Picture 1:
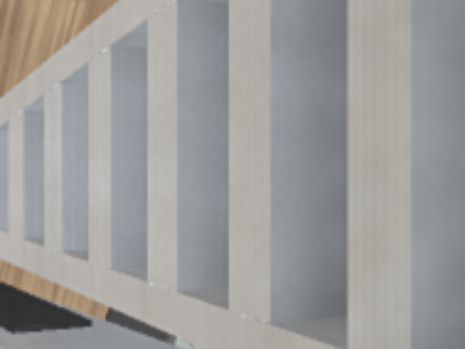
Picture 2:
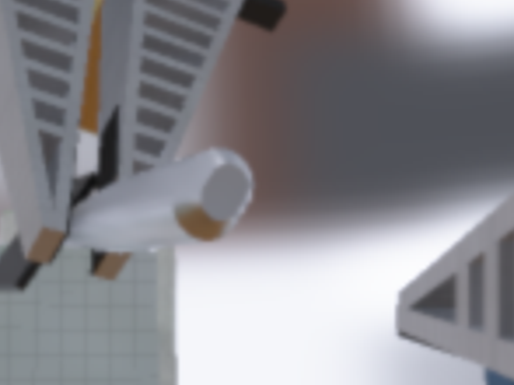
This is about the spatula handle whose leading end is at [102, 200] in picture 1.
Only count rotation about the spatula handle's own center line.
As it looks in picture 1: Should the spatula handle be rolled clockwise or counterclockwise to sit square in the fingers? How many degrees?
Clockwise, 20 degrees
